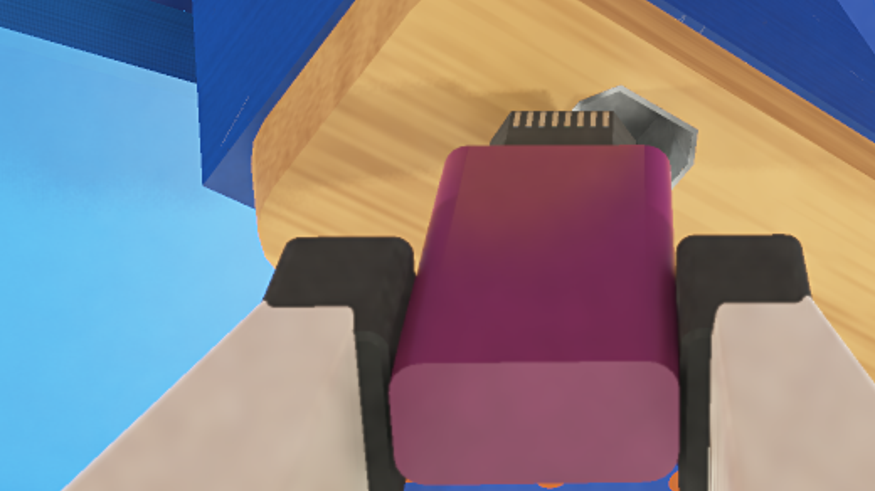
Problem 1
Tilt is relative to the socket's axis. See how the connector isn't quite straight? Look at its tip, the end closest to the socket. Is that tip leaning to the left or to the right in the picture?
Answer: Right
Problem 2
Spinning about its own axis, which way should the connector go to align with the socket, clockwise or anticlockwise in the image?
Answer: It should go clockwise.
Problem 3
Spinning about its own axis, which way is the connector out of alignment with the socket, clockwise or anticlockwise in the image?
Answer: It's out anticlockwise.
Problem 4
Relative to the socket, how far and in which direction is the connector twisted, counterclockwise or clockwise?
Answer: It's twisted 38° counterclockwise.
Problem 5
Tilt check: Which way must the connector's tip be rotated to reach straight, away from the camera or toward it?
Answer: The tip must be rotated 14° toward the camera.
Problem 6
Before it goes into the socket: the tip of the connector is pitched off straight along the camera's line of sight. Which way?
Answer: Away from the lens
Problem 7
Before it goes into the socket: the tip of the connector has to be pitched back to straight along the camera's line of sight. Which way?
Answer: Toward the lens
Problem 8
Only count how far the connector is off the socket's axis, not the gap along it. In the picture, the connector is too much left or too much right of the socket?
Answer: Too much left
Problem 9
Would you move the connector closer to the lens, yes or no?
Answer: No
